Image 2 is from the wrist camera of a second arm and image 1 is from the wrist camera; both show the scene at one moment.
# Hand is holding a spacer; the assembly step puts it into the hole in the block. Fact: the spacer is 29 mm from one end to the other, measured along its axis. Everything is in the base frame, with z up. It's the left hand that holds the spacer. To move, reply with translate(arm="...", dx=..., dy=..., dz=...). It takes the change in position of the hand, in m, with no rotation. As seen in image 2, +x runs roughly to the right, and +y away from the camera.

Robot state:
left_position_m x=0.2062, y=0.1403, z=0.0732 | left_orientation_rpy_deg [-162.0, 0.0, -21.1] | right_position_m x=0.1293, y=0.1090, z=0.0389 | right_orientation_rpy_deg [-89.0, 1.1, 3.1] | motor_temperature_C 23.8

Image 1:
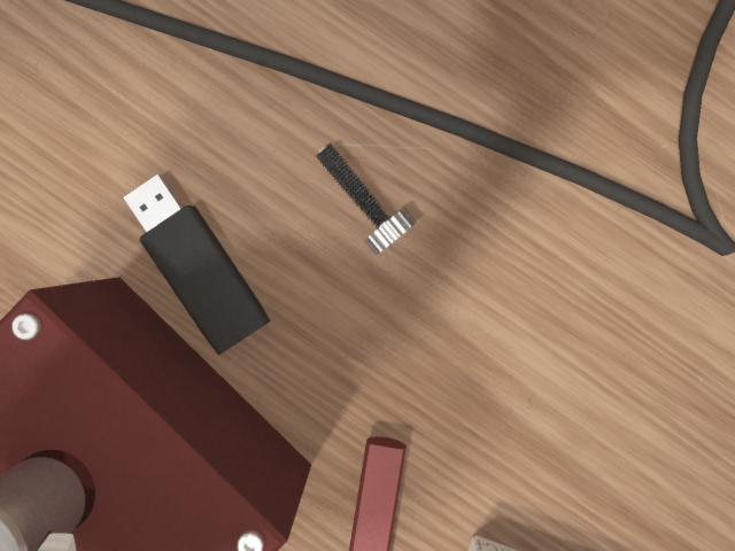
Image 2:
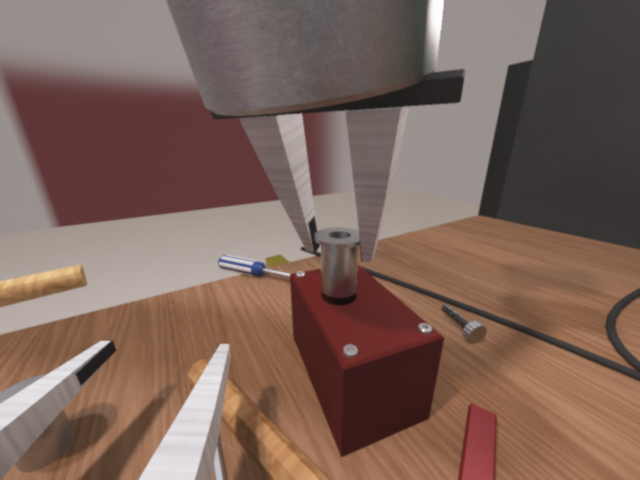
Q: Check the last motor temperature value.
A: 23.8 C
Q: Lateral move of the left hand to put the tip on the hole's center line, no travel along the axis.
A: translate(arm="left", dx=0.0000, dy=0.0000, dz=0.0000)
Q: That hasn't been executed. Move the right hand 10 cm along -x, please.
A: translate(arm="right", dx=-0.1000, dy=0.0000, dz=0.0000)
